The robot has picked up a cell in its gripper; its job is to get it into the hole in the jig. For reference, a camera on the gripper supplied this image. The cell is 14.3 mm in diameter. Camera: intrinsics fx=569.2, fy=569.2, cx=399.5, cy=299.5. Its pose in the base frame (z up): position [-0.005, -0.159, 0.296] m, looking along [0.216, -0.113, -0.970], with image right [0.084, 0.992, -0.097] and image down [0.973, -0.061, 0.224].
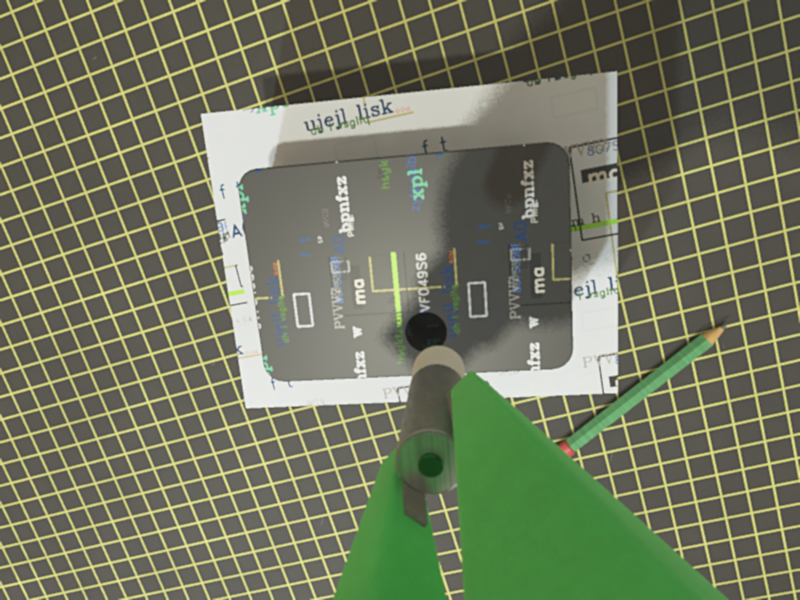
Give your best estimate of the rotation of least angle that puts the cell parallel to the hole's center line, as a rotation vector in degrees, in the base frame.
[0, -1, 0]
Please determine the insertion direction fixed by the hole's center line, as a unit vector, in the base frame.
[0.00, 0.00, -1.00]
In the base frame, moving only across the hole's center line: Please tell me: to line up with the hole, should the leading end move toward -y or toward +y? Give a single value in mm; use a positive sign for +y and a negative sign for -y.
-5.9
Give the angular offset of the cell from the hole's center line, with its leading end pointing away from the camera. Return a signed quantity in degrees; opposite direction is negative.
-1
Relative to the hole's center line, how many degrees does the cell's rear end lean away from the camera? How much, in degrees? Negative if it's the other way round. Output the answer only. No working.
+1
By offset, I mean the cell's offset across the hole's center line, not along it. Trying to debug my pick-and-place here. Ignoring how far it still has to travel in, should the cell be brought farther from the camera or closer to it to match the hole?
Farther
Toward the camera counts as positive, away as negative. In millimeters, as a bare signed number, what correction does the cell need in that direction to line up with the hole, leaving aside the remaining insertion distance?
-2.2
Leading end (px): x=438, y=369
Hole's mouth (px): x=426, y=332
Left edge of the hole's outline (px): x=405, y=329
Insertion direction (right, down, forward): [0.10, -0.22, 0.97]
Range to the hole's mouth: 20.1 cm
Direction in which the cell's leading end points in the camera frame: [0.10, -0.25, 0.96]
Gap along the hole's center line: 42.0 mm
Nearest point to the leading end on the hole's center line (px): x=418, y=373
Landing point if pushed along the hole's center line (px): x=442, y=328
